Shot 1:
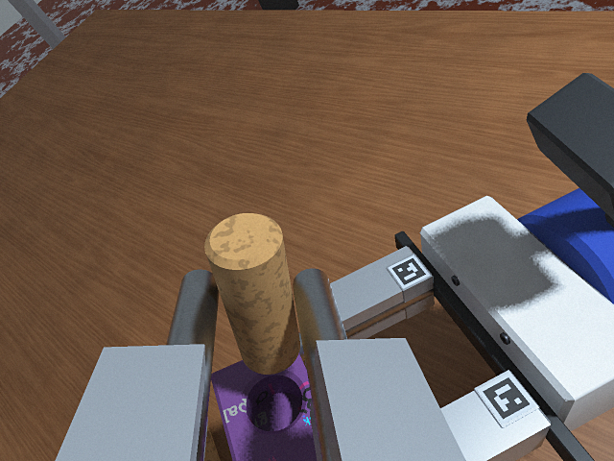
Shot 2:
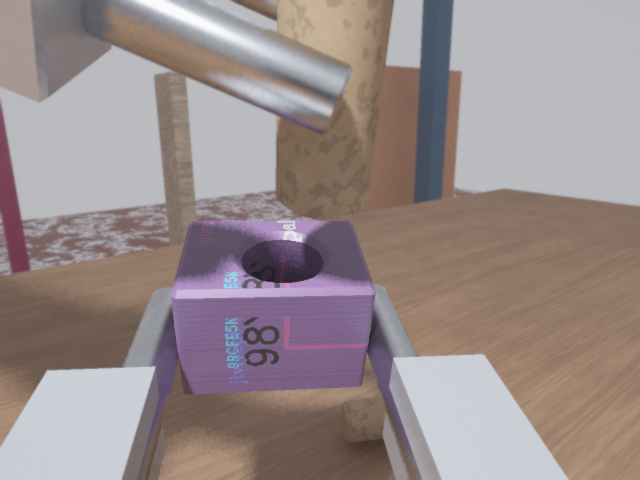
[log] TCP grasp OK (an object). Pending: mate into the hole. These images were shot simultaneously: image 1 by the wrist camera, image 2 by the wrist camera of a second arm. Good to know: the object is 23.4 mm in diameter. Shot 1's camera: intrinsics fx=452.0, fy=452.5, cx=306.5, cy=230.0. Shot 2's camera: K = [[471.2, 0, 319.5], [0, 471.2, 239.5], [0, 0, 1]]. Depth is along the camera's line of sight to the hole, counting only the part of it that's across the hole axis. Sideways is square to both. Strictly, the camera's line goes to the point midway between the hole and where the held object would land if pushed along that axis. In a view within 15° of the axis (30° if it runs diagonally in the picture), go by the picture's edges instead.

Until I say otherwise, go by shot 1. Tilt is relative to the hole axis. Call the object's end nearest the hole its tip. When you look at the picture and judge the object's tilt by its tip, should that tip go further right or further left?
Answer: The tip should go further right.

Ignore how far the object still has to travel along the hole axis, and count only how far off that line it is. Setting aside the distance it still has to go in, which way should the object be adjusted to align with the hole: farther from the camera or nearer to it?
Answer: Nearer

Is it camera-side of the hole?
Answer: No.

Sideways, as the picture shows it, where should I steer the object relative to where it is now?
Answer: Further left

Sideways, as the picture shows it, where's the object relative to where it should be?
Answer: Too far right

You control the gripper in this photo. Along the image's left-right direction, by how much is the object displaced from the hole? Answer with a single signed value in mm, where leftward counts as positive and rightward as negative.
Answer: -7 mm
